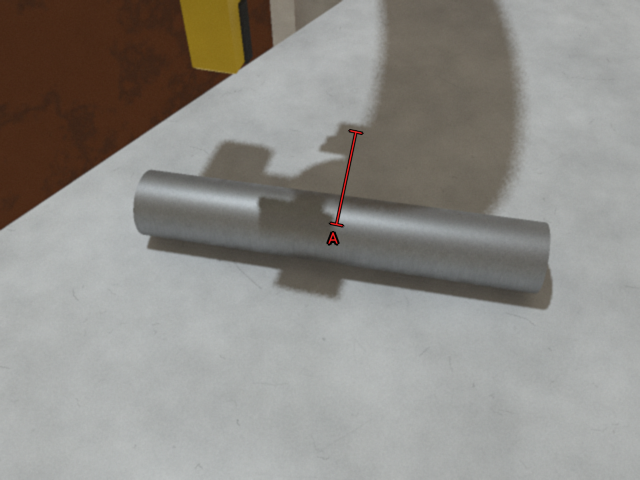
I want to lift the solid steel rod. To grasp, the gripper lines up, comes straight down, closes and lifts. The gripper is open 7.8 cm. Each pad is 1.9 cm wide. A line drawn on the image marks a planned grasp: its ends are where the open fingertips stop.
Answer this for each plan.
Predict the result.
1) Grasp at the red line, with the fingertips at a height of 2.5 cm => A finger hits the solid steel rod on the way in.
